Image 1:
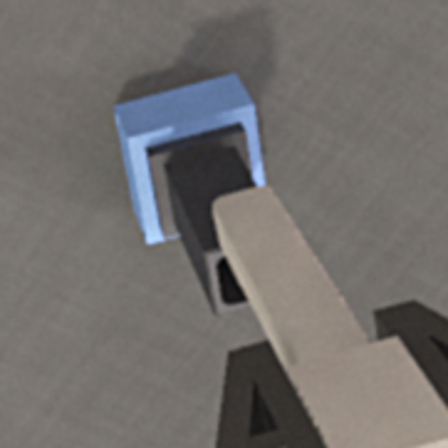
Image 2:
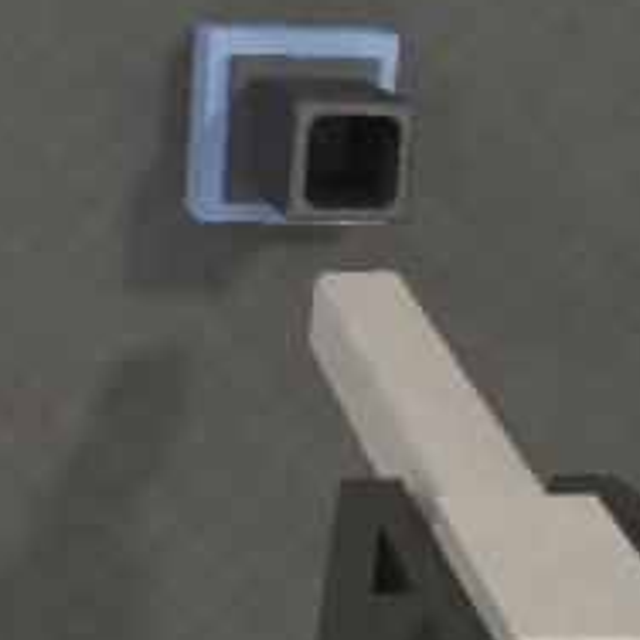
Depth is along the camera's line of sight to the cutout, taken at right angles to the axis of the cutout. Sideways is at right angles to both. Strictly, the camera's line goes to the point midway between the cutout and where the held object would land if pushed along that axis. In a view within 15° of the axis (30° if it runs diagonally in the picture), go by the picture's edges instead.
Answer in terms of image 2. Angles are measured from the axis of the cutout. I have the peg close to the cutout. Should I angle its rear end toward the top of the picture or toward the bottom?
Top

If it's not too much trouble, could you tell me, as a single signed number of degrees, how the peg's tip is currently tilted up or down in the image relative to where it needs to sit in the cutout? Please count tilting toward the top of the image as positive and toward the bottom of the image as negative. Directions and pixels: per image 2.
+10°

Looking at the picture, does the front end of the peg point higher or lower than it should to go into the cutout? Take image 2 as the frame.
higher

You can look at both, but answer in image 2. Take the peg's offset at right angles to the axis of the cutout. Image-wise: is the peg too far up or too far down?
Too far down

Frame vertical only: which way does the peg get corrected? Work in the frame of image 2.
Toward the top

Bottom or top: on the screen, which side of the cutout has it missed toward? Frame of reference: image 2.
bottom
